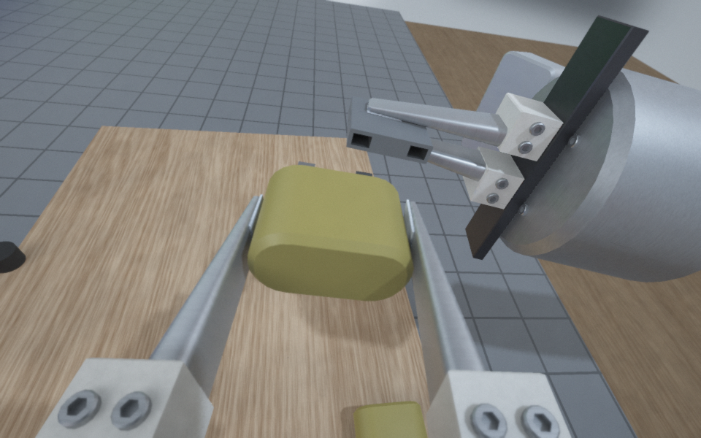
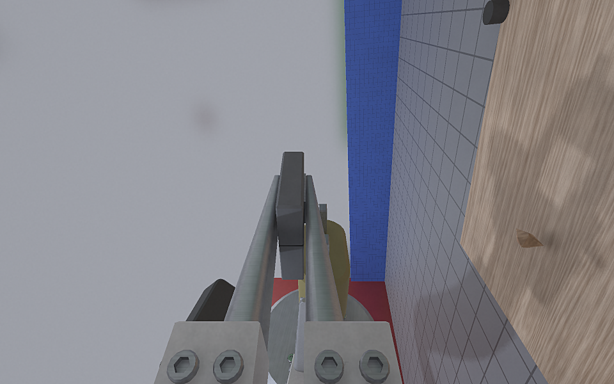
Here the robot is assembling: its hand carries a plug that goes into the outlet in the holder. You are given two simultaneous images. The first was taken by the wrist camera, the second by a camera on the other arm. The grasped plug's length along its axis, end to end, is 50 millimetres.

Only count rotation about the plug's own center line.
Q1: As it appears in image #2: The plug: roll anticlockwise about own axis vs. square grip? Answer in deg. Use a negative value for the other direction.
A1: 10
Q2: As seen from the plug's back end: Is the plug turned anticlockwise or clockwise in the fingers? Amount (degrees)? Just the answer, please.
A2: Clockwise, 10 degrees
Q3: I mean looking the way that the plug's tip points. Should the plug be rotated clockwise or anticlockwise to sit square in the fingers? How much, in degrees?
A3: Anticlockwise, 10 degrees
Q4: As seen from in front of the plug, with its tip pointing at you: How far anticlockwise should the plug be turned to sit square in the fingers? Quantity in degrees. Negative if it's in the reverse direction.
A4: -10
